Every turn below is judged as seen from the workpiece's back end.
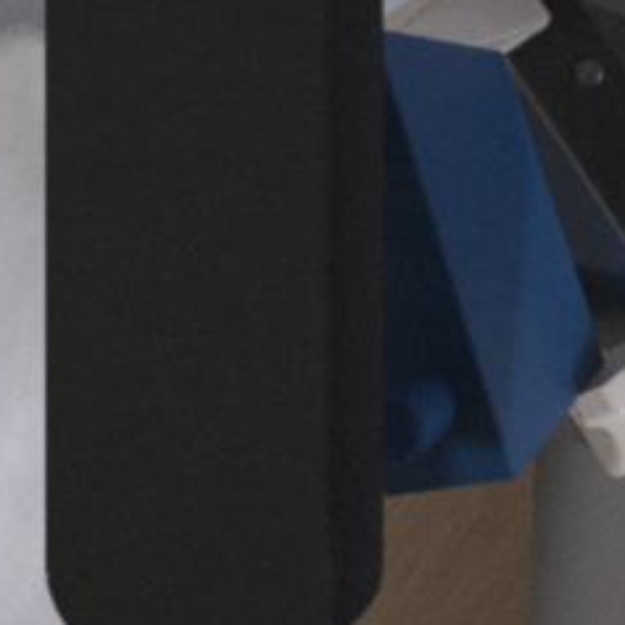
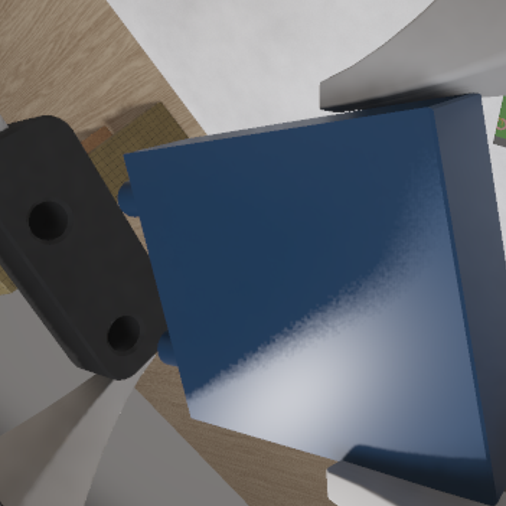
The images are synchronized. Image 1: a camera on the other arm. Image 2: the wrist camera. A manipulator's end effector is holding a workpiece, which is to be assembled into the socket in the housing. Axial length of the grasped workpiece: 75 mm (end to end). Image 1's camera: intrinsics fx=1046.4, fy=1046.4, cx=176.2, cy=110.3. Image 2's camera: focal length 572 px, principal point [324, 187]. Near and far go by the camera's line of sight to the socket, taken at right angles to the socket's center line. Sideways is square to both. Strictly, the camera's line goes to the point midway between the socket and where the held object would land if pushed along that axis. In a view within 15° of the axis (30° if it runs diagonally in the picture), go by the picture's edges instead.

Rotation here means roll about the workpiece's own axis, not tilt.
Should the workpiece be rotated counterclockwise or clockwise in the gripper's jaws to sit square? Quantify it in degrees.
Clockwise, 15 degrees
